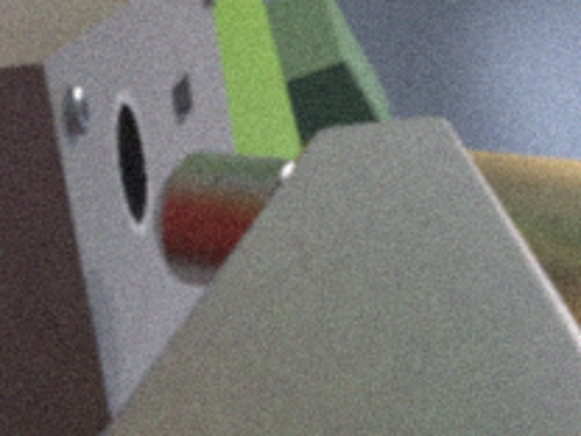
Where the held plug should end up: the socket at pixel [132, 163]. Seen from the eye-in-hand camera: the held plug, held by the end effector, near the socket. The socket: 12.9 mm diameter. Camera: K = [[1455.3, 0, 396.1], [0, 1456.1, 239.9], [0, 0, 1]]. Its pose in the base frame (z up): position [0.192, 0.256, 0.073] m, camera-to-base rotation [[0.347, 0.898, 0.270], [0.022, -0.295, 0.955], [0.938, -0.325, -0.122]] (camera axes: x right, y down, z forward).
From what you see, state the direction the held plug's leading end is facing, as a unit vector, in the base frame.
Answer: [-0.33, 0.33, -0.88]
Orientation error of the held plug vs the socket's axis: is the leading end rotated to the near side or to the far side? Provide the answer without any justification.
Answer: far side
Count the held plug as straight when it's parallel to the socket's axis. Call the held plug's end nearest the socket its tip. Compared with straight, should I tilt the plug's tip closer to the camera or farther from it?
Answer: Closer to the camera.
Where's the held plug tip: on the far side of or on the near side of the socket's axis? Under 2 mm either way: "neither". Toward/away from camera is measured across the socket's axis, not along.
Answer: near side
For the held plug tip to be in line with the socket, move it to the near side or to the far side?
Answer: far side
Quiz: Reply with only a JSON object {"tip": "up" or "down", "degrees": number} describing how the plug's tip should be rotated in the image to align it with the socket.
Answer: {"tip": "down", "degrees": 11.1}
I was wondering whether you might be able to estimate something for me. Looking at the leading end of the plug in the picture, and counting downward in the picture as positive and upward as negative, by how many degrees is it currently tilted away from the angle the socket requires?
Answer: -11.1°
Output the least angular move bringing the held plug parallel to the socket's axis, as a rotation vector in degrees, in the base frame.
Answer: [-19, -7, 5]
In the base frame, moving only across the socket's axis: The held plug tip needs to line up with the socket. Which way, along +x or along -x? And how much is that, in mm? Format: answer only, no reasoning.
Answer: -x, 1.8 mm
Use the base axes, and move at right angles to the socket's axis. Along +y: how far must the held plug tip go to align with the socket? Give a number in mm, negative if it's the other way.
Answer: 16.0
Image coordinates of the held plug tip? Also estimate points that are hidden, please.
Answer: (177, 215)
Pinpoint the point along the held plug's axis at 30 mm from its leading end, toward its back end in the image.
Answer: (482, 250)
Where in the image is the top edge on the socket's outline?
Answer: (124, 101)
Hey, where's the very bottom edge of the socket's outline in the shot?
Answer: (139, 224)
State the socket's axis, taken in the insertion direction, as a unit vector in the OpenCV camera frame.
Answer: [-0.99, 0.11, 0.06]
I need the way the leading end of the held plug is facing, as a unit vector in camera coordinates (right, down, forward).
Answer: [-0.94, -0.11, 0.33]
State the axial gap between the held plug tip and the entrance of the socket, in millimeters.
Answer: 7.2 mm
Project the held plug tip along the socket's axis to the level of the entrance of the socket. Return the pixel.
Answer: (102, 223)
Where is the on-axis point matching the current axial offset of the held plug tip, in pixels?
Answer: (199, 155)
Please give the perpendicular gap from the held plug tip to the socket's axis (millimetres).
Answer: 16.1 mm
